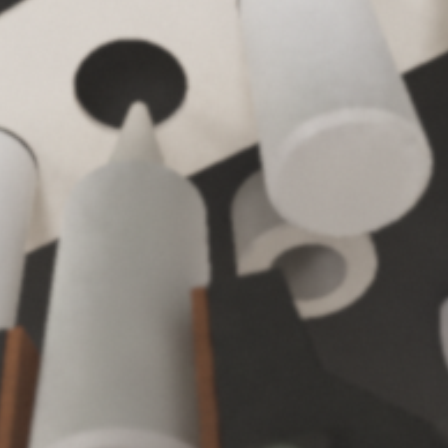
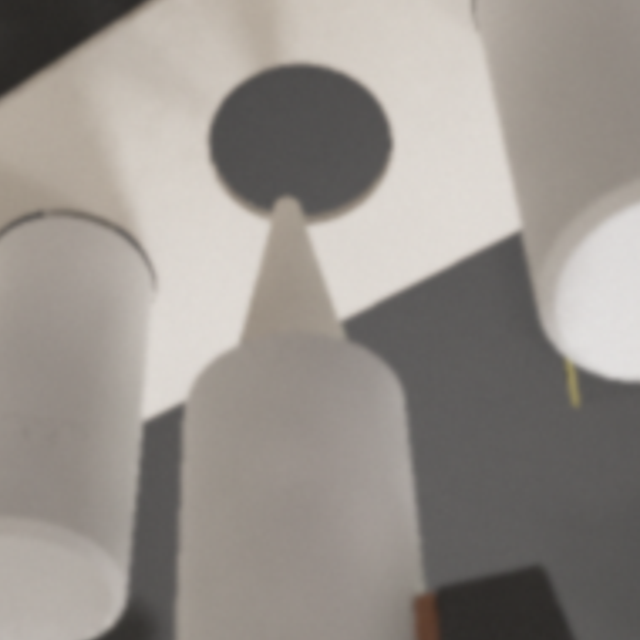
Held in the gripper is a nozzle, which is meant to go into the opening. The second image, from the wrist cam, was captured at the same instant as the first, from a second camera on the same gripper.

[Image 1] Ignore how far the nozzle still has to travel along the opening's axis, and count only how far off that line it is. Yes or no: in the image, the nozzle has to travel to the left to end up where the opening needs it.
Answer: Yes
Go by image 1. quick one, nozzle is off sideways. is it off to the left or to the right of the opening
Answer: to the right
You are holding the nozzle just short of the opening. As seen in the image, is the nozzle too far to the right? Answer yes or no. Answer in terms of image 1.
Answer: Yes
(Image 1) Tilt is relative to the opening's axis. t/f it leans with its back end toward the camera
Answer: true
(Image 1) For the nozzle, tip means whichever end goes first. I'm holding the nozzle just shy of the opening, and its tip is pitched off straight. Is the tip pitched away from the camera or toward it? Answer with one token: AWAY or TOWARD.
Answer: AWAY
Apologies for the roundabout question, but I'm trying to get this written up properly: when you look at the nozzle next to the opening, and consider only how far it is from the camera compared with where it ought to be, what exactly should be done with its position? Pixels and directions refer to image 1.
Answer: Move it farther from the camera
